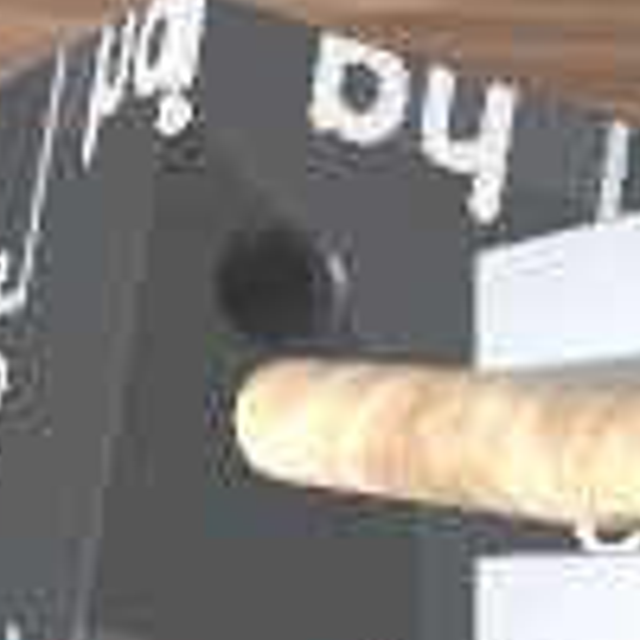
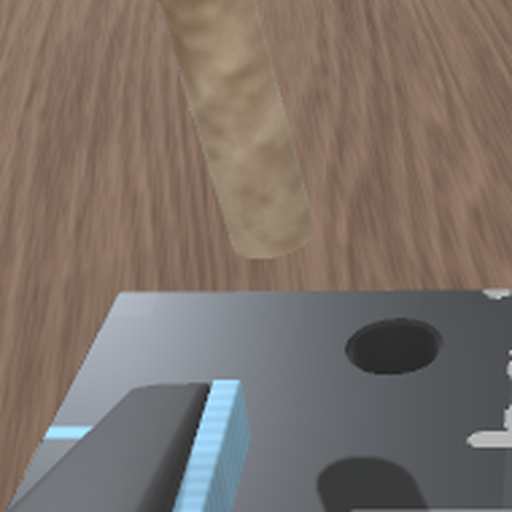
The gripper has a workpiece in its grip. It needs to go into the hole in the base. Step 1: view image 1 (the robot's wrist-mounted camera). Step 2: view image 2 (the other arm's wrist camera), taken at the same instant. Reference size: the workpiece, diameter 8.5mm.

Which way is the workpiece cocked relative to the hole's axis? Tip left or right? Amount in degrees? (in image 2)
6° right
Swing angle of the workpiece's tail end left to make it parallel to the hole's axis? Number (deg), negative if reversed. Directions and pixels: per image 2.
-6
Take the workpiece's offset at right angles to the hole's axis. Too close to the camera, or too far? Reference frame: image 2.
Too far.
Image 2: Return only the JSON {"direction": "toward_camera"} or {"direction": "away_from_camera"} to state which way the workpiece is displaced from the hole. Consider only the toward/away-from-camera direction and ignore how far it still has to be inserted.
{"direction": "away_from_camera"}
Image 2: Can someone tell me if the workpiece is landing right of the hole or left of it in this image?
It's landing left of it.
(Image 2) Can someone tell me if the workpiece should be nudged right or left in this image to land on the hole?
It should be nudged right.
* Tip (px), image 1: (292, 419)
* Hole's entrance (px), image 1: (280, 285)
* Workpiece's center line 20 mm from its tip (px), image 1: (418, 433)
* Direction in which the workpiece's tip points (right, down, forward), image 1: [-0.52, -0.11, 0.85]
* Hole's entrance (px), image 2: (394, 345)
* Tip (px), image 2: (274, 236)
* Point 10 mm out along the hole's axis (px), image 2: (386, 265)
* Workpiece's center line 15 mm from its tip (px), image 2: (236, 104)
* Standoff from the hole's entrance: 12 mm
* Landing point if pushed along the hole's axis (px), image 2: (289, 333)
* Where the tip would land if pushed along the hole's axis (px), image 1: (226, 431)
